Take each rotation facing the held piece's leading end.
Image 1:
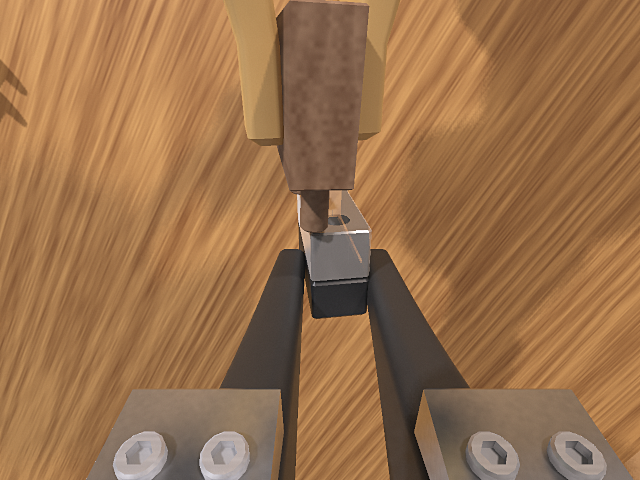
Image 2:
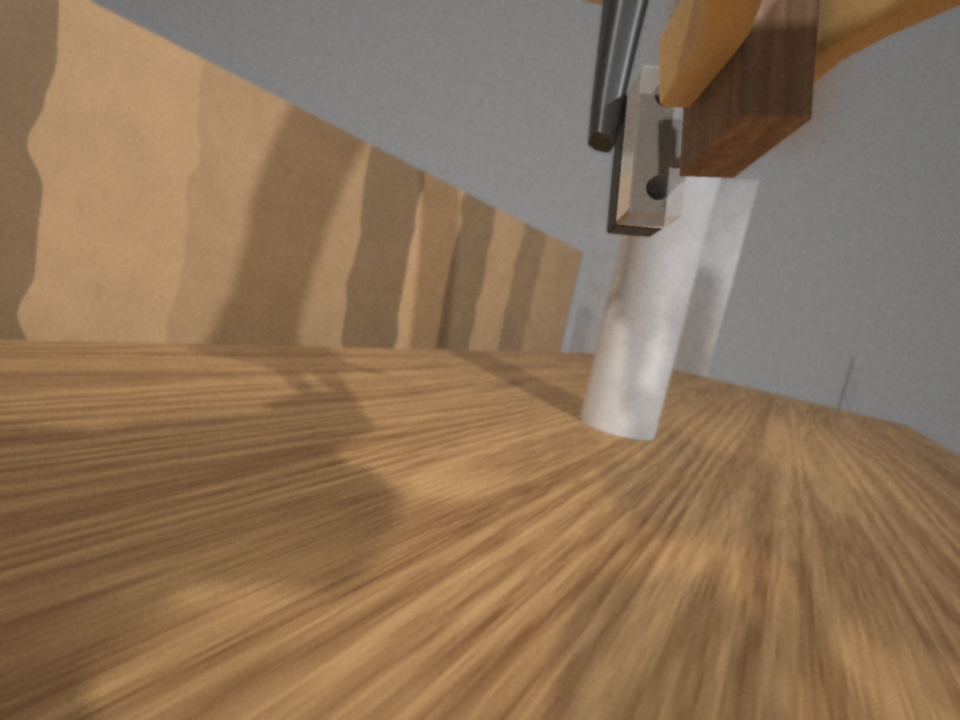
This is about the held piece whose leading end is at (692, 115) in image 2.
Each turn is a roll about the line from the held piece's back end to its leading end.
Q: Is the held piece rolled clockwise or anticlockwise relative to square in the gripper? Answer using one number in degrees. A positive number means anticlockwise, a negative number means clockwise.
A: 3

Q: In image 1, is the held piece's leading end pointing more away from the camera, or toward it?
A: Away

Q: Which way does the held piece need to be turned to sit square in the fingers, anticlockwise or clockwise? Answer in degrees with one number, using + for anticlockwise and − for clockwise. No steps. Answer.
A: -3
